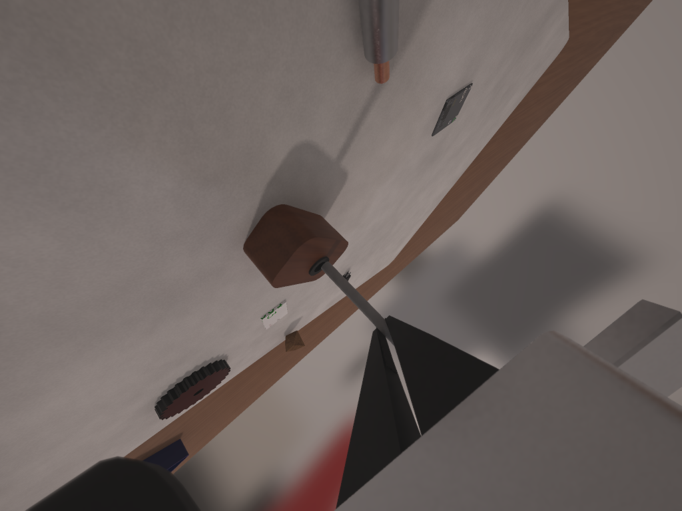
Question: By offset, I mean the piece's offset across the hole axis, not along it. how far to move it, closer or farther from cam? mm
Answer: closer, 3.3 mm
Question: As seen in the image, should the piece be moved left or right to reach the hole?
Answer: Left
